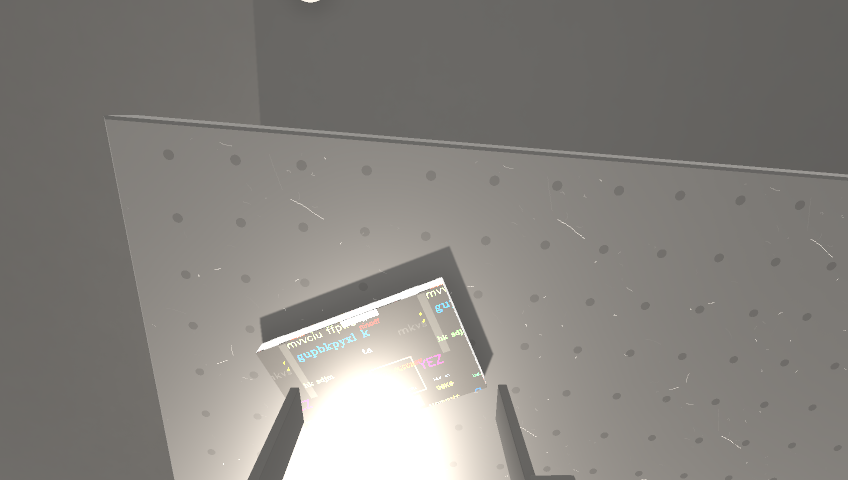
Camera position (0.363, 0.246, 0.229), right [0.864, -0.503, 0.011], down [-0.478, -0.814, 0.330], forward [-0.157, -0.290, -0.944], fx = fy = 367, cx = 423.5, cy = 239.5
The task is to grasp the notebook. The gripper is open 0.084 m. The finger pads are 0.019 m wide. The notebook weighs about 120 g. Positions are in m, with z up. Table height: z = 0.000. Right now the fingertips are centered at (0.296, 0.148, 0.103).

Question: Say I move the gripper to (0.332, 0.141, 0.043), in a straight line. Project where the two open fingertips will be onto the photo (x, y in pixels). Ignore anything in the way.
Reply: (391, 308) and (538, 306)

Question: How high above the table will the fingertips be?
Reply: 0.043 m

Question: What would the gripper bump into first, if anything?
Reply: Nothing

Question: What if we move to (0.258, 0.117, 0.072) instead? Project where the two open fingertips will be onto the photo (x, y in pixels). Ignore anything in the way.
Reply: (297, 428) and (449, 426)

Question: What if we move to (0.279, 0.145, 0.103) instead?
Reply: (274, 423) and (465, 420)

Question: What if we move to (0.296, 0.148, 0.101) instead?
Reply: (303, 401) and (495, 399)
